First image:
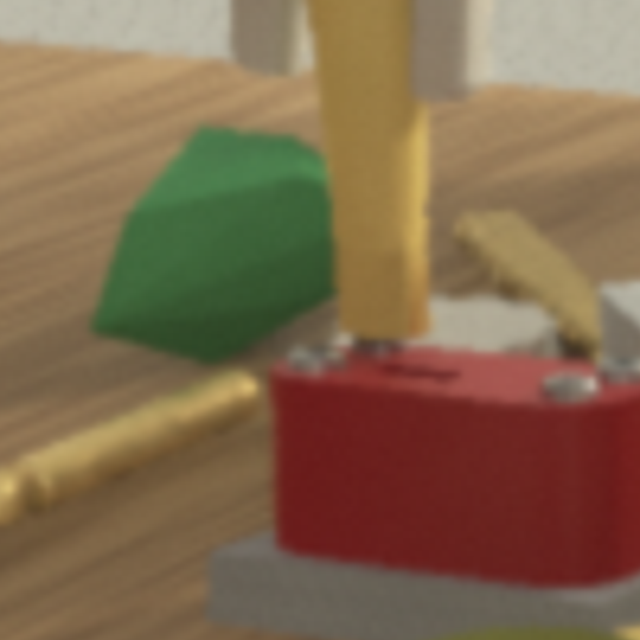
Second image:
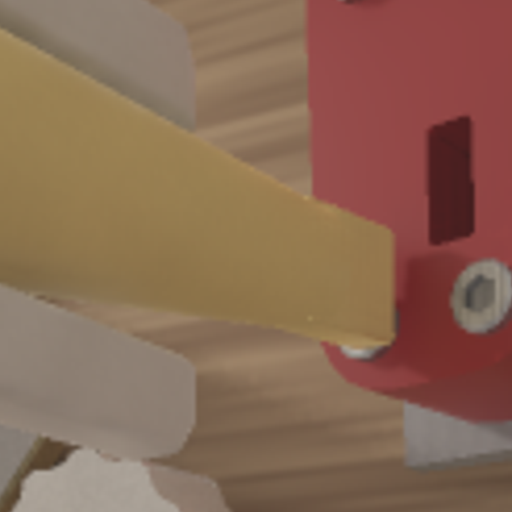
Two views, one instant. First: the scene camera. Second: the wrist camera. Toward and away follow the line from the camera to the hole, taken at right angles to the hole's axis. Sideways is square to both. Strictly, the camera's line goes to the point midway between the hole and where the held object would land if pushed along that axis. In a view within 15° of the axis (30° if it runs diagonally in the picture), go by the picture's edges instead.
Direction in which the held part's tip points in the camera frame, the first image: [0.01, 0.97, 0.23]
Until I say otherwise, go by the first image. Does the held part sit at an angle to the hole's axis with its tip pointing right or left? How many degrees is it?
Right, 2 degrees
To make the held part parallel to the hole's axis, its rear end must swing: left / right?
Right
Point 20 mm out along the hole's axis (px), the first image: [414, 178]
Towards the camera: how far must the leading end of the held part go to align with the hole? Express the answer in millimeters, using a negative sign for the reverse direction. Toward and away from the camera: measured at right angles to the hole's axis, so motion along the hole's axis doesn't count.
9.5
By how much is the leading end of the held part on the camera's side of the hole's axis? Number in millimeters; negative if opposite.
-9.5
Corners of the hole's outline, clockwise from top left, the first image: [366, 371], [389, 364], [469, 373], [447, 380]
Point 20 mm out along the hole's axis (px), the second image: [310, 100]
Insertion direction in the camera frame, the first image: [-0.03, 0.97, 0.25]
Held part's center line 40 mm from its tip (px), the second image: [27, 174]
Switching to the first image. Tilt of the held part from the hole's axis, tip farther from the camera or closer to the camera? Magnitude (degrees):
Closer, 1 degree
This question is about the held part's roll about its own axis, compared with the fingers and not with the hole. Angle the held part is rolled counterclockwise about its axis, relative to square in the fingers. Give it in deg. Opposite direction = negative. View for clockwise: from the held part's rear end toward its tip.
-3
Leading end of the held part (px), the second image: [374, 290]
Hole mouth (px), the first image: [418, 372]
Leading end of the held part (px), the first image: [386, 335]
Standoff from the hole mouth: 2.1 mm
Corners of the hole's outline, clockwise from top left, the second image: [425, 128], [471, 112], [475, 235], [429, 247]
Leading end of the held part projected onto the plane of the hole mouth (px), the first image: [386, 355]
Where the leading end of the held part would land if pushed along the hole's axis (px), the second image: [388, 296]
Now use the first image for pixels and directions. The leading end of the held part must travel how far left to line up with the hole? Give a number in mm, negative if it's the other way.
-3.2
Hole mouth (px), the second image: [450, 181]
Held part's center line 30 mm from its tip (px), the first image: [368, 48]
